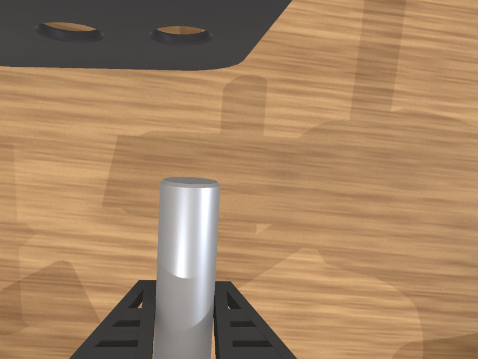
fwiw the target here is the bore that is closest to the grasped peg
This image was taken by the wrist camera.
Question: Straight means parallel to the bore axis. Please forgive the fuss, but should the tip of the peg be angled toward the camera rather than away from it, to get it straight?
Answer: No
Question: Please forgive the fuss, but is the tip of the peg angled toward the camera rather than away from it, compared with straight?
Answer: Yes
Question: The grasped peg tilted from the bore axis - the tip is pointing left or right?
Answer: right
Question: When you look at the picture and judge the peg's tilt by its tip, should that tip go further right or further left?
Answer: The tip should go further left.
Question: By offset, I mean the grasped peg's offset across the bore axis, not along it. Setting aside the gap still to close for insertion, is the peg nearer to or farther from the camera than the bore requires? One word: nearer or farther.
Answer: nearer
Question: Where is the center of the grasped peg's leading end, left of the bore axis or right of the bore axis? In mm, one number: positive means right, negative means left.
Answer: 2.5
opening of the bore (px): x=181, y=36
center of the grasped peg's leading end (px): x=190, y=180
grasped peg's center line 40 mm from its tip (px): x=183, y=326
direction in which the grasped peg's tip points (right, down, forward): [0.05, -0.99, -0.11]
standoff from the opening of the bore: 37.9 mm
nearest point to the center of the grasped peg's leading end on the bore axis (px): x=181, y=178
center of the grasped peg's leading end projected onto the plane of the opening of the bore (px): x=190, y=29
